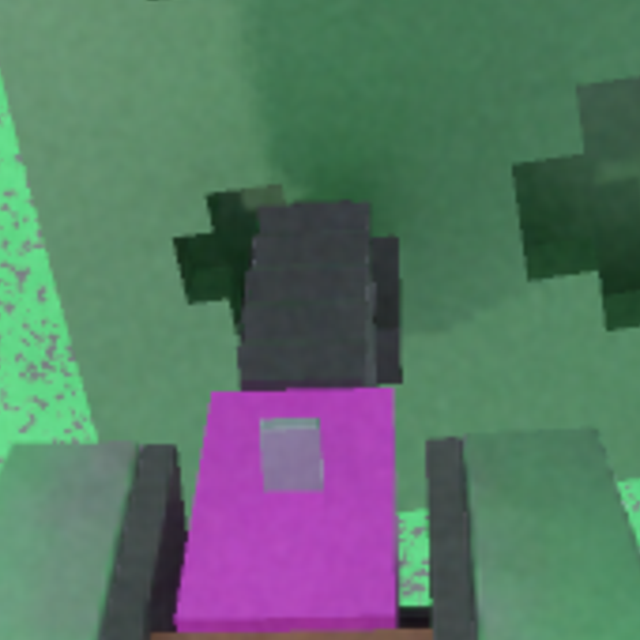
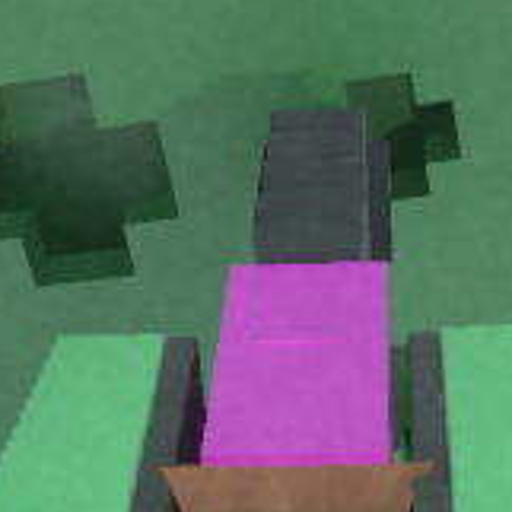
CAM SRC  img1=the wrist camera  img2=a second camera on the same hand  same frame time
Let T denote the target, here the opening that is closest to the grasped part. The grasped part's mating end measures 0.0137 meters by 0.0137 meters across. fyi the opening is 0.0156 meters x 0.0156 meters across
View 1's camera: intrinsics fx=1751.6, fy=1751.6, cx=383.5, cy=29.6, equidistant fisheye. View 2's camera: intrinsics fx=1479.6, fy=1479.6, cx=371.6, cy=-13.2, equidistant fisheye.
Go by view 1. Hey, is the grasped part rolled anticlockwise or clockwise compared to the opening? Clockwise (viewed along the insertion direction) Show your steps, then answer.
Across its tip, its midline runs from (258, 265) to (395, 260)
Matched to the opening, that would run from (259, 272) to (394, 253)
So it's rolled about 7° clockwise
Answer: clockwise

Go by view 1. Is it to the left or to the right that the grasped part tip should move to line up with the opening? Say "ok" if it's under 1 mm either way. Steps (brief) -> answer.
Tip at (326, 263), opening at (258, 260)
Gap along the axis ≈ 3.0 mm
Pushed straight in, it lands at (327, 248)
Its miss has a component of 67.4 px to the right
Scale that way ≈ 10.4 px/mm
Offset = 67.4 / 10.4 = 6.5 mm
Answer: left

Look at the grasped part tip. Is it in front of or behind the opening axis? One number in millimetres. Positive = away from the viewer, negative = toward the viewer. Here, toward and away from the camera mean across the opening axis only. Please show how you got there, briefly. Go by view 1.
View 1: tip at (326, 263), opening at (258, 260)
View 2: tip at (328, 162), opening at (388, 139)
Let g be the gap along the axis, d the offset away from view 1's camera, and s the offset to the right in view 1
s ≈ 6.5 mm
In view 1 it looks -0.7 mm out along the axis: 0.47 g + 0.88 d - 0.04 s = -0.7
In view 2 it looks 2.4 mm out along the axis: 0.44 g - 0.89 d - 0.12 s = 2.4
Solving: g = 3.0 mm, d = -2.1 mm
Answer: -2.1
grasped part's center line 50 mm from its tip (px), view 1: (306, 595)
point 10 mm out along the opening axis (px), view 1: (251, 311)
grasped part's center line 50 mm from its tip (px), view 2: (312, 438)
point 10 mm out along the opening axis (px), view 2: (389, 180)
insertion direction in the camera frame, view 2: [0.00, -0.34, 0.94]
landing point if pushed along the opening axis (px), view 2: (328, 150)

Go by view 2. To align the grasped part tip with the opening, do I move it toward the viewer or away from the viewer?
toward

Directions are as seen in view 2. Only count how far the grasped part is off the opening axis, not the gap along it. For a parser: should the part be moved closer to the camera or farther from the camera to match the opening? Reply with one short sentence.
It should be moved closer to the camera.
